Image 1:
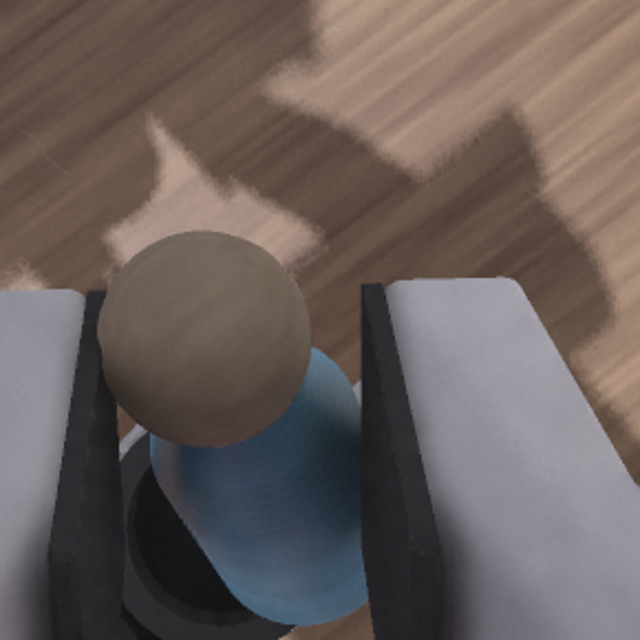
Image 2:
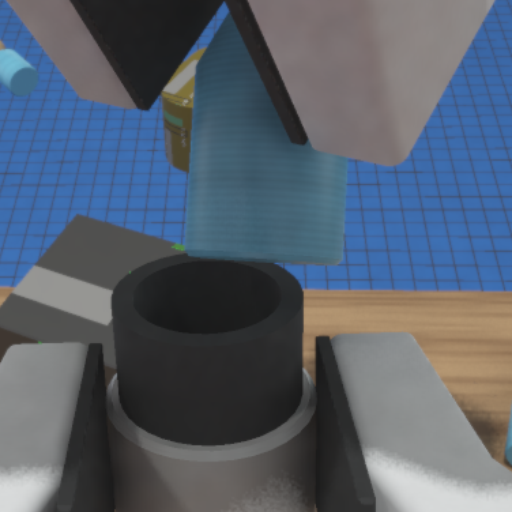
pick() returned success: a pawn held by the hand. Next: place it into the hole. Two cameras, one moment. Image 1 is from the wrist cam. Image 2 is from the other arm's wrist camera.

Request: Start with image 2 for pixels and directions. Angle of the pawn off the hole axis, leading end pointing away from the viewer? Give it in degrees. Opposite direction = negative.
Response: -29
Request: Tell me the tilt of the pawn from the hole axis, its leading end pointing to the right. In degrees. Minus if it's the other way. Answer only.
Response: -5
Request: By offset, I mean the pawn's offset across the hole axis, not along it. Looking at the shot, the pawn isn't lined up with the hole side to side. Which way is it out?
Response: Right
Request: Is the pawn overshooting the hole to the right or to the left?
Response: right
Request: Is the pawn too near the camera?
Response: Yes
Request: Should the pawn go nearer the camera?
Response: No
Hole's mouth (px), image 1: (218, 529)
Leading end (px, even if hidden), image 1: (307, 532)
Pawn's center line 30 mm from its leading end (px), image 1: (210, 350)
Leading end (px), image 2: (262, 260)
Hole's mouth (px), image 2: (206, 294)
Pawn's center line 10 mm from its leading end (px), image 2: (268, 155)
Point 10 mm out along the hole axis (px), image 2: (203, 204)
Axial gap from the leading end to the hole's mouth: 6 mm
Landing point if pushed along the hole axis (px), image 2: (263, 314)
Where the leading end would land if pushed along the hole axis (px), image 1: (303, 527)
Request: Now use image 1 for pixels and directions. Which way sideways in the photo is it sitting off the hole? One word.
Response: right
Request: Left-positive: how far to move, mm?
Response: 7 mm
